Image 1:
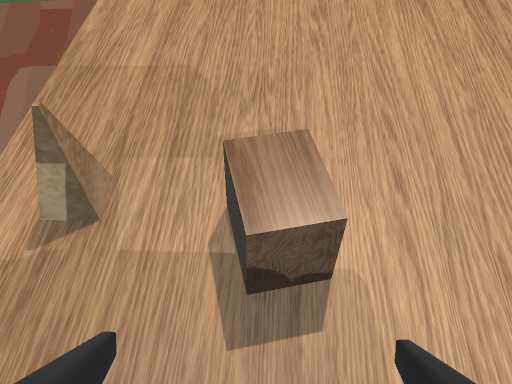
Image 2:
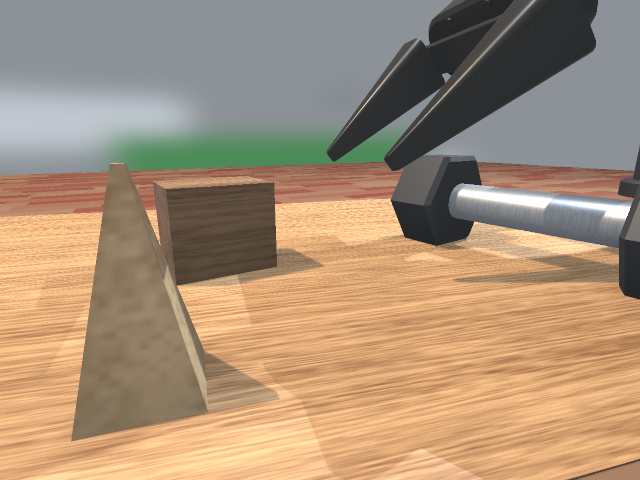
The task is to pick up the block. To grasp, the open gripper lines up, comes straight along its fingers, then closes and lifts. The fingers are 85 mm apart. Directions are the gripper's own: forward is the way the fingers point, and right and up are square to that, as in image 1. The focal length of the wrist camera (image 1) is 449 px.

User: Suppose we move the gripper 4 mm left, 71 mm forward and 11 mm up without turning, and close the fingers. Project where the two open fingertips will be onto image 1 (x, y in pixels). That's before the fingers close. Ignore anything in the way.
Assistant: (156, 244) and (342, 249)

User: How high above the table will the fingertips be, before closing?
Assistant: 22 mm

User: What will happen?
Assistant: It's held firmly, and lifts cleanly.
